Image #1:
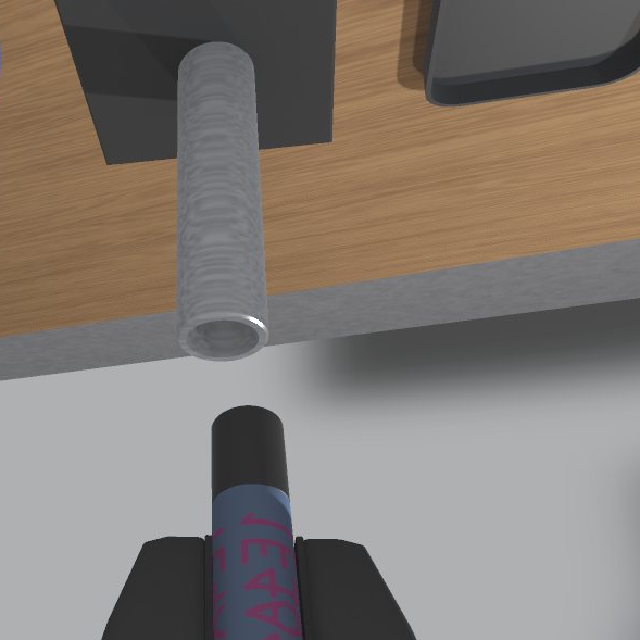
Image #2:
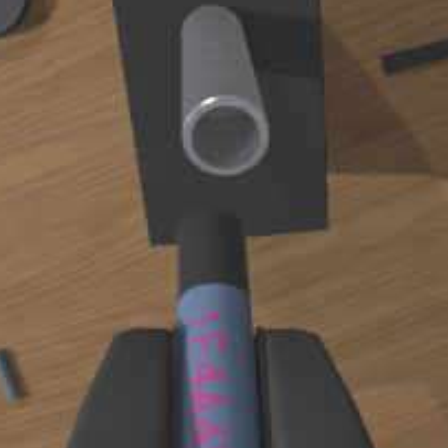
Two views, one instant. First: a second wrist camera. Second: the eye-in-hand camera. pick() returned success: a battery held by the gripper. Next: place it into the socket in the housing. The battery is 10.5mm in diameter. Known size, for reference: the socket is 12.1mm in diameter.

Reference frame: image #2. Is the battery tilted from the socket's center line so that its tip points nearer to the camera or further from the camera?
Nearer
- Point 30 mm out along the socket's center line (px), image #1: (226,513)
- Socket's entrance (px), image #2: (226,137)
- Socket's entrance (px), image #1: (222,339)
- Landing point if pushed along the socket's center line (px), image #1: (242,316)
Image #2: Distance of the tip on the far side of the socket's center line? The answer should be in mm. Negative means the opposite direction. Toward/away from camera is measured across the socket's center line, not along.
6.8
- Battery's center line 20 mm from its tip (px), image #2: (215,339)
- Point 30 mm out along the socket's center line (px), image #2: (237,227)
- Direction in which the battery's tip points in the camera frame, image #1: [0.02, -0.72, 0.70]
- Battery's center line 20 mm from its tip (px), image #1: (252,544)
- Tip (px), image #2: (211,231)
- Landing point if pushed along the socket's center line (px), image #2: (207,174)
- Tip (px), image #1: (247,428)
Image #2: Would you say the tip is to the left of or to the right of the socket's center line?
Left
